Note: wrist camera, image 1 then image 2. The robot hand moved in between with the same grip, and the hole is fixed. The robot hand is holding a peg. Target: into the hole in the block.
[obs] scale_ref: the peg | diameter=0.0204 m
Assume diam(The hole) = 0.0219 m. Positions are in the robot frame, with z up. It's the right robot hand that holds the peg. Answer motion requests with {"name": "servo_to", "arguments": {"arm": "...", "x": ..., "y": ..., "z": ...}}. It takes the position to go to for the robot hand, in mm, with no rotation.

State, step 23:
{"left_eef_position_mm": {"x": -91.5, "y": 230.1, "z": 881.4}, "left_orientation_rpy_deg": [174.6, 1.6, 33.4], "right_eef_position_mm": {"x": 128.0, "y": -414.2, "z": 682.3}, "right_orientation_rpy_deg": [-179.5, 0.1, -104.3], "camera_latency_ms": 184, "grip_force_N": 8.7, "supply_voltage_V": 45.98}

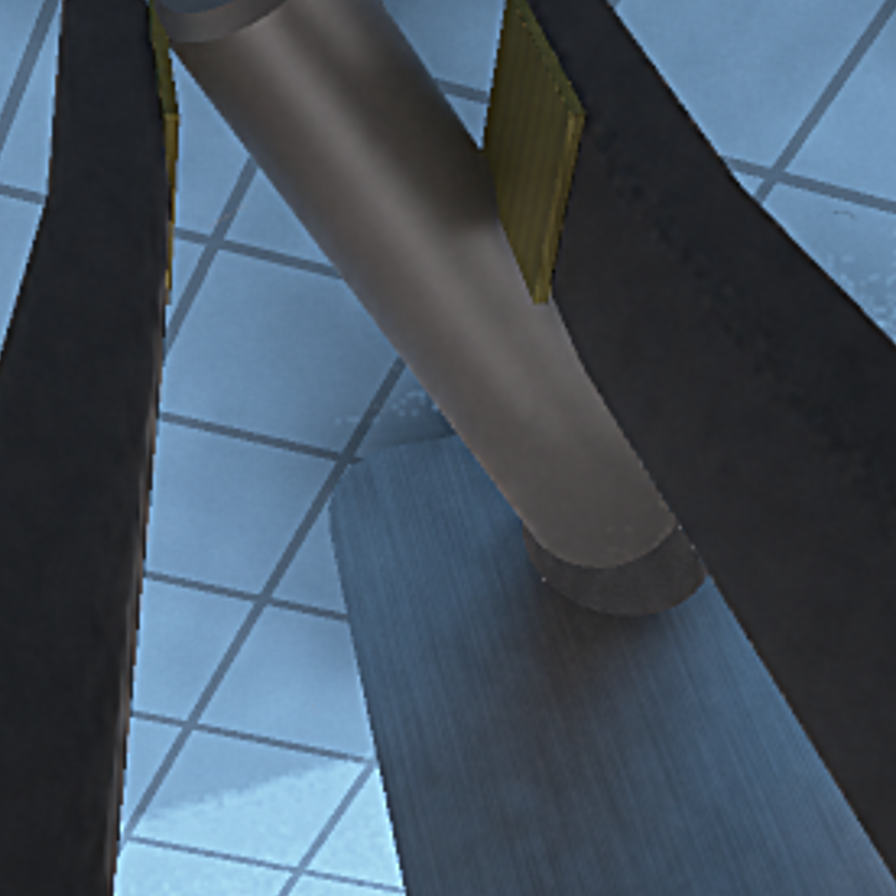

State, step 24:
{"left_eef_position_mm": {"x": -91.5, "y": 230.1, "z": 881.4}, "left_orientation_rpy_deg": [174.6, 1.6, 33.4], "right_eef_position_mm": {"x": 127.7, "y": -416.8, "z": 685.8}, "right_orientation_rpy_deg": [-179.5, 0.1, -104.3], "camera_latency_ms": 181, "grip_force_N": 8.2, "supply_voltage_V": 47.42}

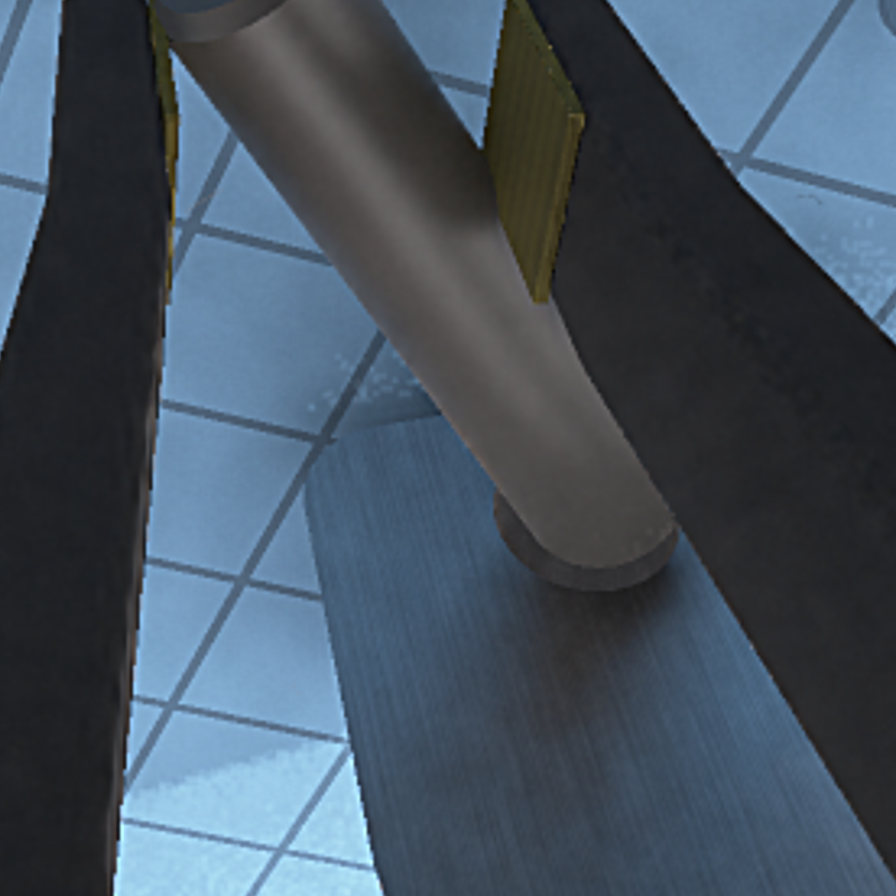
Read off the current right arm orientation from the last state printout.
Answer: [-179.5, 0.1, -104.3]
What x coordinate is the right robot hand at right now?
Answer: 127.7
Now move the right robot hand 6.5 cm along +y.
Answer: {"name": "servo_to", "arguments": {"arm": "right", "x": 127.7, "y": -351.8, "z": 685.8}}
